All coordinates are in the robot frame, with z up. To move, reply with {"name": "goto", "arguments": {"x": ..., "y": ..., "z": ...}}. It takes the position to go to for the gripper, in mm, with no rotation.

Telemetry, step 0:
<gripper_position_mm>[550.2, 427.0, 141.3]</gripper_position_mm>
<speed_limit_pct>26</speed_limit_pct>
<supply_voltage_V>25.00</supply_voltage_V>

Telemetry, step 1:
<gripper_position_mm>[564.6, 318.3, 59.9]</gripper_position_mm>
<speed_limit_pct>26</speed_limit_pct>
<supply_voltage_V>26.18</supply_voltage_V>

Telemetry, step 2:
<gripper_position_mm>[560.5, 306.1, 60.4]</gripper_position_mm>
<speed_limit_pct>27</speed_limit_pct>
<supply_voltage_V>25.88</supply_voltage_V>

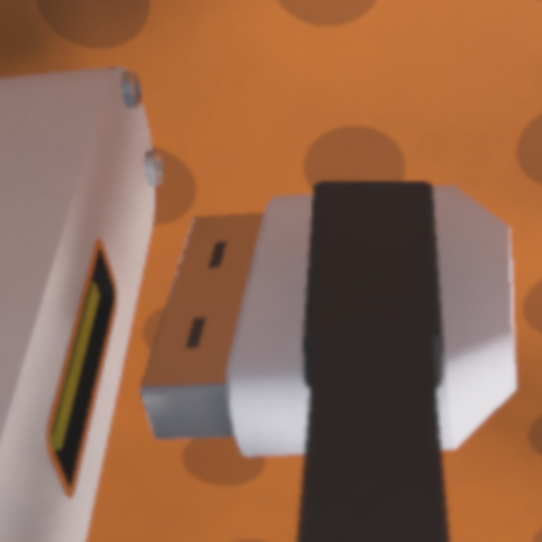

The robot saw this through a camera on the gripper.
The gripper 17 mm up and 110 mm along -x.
{"name": "goto", "arguments": {"x": 450.5, "y": 306.1, "z": 77.4}}

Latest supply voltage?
25.88 V

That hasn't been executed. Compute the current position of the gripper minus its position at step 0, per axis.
[10.3, -120.9, -80.9]
